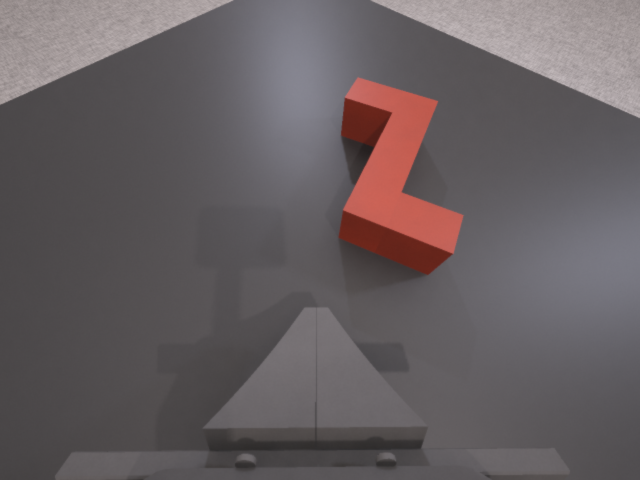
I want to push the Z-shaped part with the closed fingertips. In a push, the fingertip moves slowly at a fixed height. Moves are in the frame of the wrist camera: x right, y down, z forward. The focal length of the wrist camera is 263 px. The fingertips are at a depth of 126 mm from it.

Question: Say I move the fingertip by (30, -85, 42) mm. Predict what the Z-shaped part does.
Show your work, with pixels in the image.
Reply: The push goes from (316, 315) to (364, 163).
In the image, it goes mostly up.
The center of mass is at (389, 167). Projected to the push's height, it's at (394, 155).
The push's line passes left of the center of mass.
Pushing up, left of the center of mass, turns it clockwise.
Answer: It slides, and turns clockwise by about 10° (seen from above).

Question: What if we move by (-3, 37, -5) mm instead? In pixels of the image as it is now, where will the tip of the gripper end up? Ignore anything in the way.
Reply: (309, 399)

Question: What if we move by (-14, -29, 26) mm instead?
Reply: (291, 251)

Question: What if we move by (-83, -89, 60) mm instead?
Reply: (199, 163)

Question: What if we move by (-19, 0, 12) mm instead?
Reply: (280, 308)

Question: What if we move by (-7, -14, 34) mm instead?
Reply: (304, 275)

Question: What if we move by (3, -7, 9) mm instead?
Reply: (322, 296)
